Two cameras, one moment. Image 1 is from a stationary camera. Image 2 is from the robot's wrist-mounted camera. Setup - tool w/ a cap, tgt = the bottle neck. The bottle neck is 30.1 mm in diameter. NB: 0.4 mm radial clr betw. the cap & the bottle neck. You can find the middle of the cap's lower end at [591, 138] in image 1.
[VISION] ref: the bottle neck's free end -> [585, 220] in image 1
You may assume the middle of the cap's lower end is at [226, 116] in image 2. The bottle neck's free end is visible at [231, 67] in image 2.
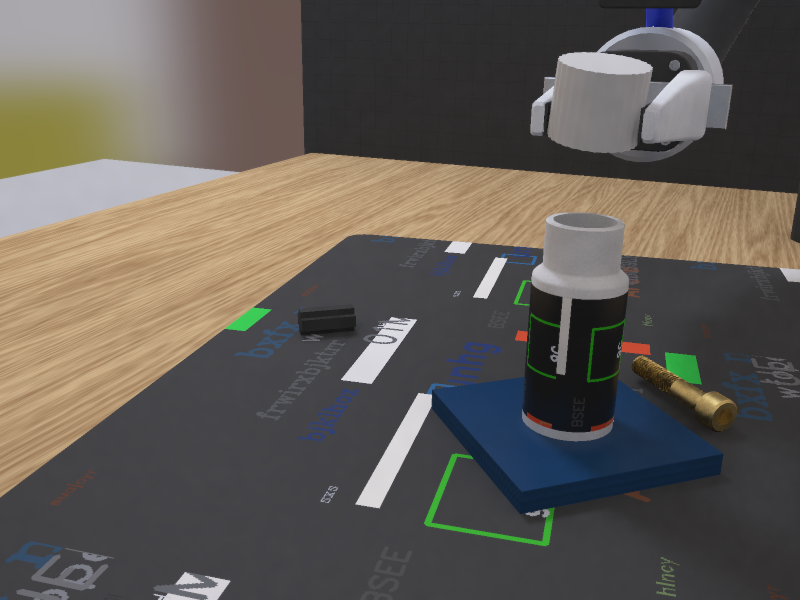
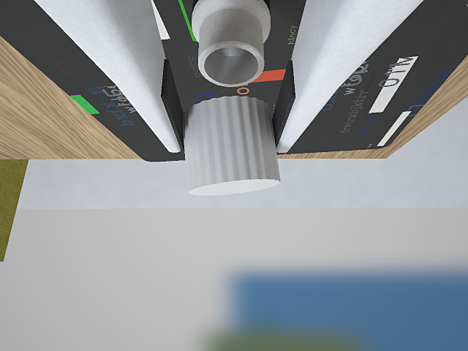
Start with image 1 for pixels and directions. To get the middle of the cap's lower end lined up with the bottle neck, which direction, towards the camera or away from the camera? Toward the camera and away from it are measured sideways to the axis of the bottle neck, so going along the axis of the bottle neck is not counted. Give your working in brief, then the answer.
Image 1: leading end at [591, 138], bottle neck at [585, 220]
Image 2: leading end at [226, 116], bottle neck at [231, 67]
Let g be the gap along the axis, d the offset away from image 1's camera, and s the offset to the right in image 1
s ≈ -0.4 mm
In image 1 it looks 31.8 mm out along the axis: 0.97 g + 0.22 d = 31.8
In image 2 it looks 17.9 mm out along the axis: 0.77 g - 0.63 d - 0.11 s = 17.9
Solving: g = 30.7 mm, d = 9.2 mm
Final answer: Towards

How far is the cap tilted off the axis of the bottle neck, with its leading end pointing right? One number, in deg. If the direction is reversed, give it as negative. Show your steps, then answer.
Leading end at [591, 138]
20 mm back along its center line: [600, 86]
If it were straight, that would be at [596, 84]
The difference has a component of 4.4 px right
At about 2.72 px/mm, that's 4.4 / 2.72 = 1.6 mm
Its rear end leans asin(1.6 / 20) = 5° that way, so its leading end points left
Final answer: -5

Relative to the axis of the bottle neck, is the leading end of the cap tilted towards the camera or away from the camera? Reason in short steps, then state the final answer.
If it were straight, the cap would be seen about 83° from end-on
It's seen about 73° from end-on
Its rear end leans 83 - 73 = 10° towards the camera, so its leading end points away from the camera
Final answer: Away

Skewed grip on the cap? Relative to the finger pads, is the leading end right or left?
Left
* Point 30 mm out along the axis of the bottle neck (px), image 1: [592, 142]
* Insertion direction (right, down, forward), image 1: [-0.01, 0.95, 0.33]
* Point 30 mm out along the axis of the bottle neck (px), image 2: [231, 125]
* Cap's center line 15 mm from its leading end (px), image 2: [230, 152]
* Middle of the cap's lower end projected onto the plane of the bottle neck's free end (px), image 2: [226, 53]
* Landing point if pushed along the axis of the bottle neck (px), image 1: [584, 215]

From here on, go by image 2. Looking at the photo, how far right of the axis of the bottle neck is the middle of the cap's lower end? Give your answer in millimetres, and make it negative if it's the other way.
-2.1

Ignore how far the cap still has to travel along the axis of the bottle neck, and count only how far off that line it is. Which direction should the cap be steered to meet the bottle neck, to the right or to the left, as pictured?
It should be steered to the right.
